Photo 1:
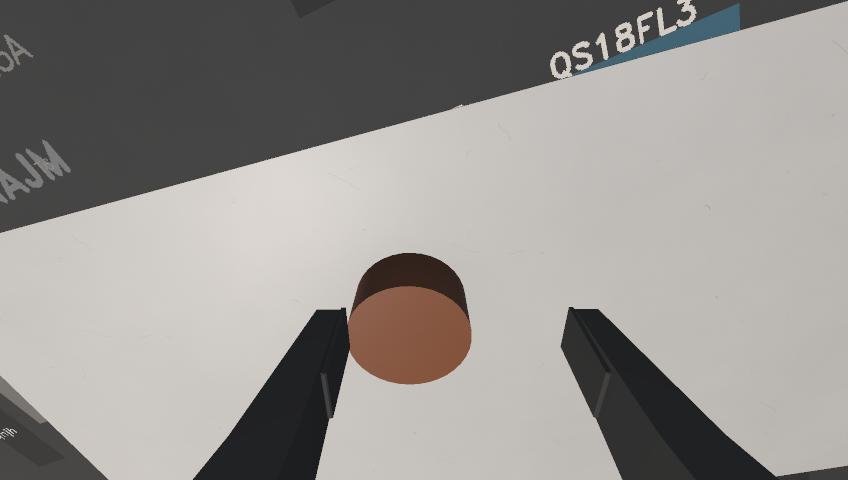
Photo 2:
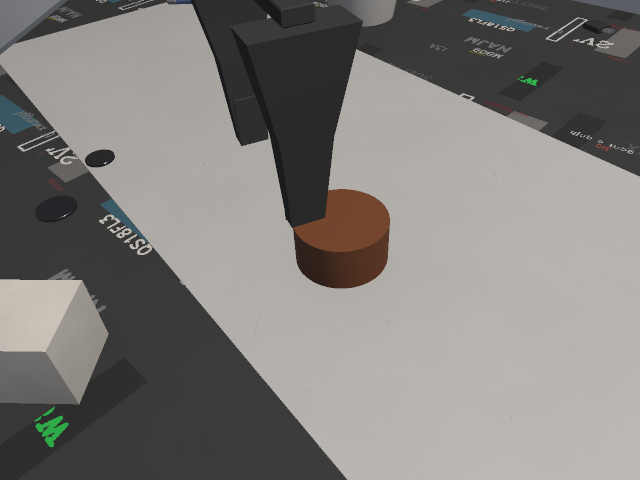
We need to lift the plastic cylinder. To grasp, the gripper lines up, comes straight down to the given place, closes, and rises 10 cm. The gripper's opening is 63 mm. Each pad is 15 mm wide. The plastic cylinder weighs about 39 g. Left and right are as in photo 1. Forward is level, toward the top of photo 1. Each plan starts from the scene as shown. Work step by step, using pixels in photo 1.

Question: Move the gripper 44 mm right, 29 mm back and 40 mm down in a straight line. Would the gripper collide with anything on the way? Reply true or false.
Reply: Path of the gripper's tip: (456, 327) to (551, 318)
Height above the table: 49 mm to 9 mm
After 41 mm, a finger hits the plastic cylinder at (437, 336).
Answer: true

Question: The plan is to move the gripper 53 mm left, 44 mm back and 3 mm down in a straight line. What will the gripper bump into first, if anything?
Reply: Path of the gripper's tip: (456, 327) to (300, 420)
Height above the table: 49 mm to 46 mm
Nothing is in the way.
Answer: Nothing

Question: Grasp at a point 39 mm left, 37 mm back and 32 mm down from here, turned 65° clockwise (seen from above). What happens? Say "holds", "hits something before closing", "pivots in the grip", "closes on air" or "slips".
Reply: Open fingertips: (310, 290) and (387, 398)
Their height above the table: 17 mm
Way in: clear.
The fingers overlap it by 7 mm from their tips.
They meet a corner or a slope.
That's too steep for friction to hold.
Answer: slips

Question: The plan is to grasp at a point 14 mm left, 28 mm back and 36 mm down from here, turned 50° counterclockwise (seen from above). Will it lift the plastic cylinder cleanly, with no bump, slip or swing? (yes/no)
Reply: Open fingertips: (366, 367) and (464, 272)
Their height above the table: 13 mm
Way in: clear.
The fingers overlap it by 12 mm from their tips.
Width at the pads: 47 mm
Once gripped, the pads press on it head-on.
Weight: about 39 g
Center of mass: (409, 318), 2 mm horizontally from the middle of where it's gripped
The pads can hold that.
Answer: yes

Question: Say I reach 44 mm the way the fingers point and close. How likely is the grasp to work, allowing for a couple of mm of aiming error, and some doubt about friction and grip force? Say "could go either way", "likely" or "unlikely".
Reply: Open fingertips: (367, 254) and (526, 254)
Their height above the table: 5 mm
Way in: clear.
The fingers overlap it by 20 mm from their tips.
They only catch its edge, so the first finger pushes it aside.
Answer: unlikely
